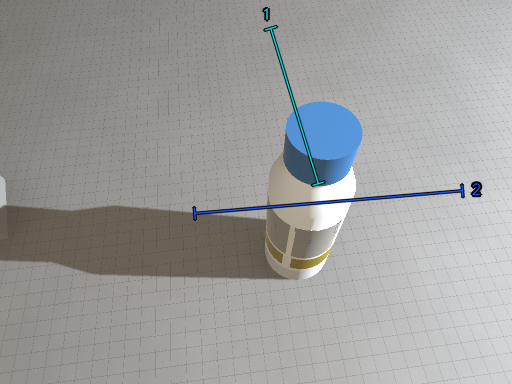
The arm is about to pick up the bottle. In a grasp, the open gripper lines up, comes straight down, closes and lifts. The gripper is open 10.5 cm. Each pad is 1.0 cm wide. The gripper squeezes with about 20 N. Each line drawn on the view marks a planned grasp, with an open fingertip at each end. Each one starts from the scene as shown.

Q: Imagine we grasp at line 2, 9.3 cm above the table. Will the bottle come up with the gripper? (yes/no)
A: no

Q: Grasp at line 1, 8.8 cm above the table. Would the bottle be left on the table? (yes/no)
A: yes
